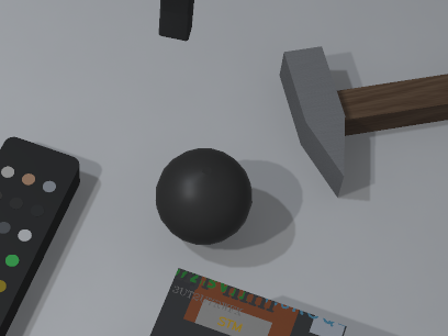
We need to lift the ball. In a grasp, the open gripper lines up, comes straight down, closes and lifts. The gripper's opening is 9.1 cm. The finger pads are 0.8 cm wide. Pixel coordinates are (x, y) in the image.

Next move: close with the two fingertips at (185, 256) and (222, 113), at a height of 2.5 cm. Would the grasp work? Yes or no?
Yes
